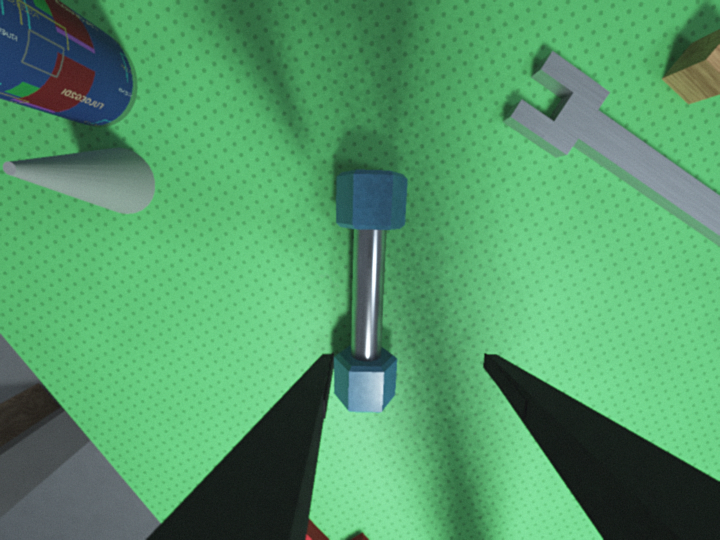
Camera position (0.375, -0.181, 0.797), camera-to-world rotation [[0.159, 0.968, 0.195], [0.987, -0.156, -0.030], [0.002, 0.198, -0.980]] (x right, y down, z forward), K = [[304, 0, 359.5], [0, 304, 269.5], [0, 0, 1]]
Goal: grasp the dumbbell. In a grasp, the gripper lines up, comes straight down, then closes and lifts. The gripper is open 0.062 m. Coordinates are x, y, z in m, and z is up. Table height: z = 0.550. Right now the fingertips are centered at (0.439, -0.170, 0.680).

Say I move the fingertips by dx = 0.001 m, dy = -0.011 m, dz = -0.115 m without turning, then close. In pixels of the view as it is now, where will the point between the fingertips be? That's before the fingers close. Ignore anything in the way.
(372, 291)

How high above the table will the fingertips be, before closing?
0.015 m

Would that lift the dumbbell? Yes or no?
Yes
